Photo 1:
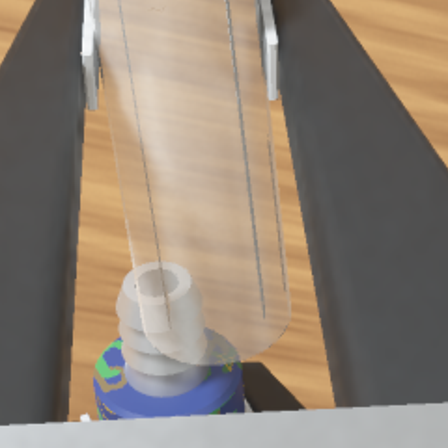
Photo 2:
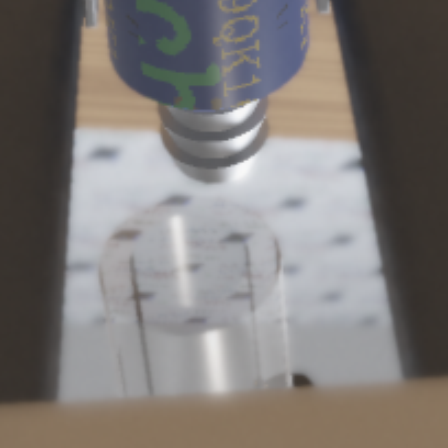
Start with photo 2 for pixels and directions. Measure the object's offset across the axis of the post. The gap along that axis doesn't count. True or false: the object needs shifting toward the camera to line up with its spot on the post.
False
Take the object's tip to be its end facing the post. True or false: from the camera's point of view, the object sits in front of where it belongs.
True
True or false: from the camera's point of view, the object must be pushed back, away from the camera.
True
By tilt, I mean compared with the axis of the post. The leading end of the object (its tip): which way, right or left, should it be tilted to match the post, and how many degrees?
Right, 2°
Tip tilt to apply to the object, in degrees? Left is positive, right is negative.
-2°
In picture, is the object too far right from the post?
No
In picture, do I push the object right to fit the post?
Yes
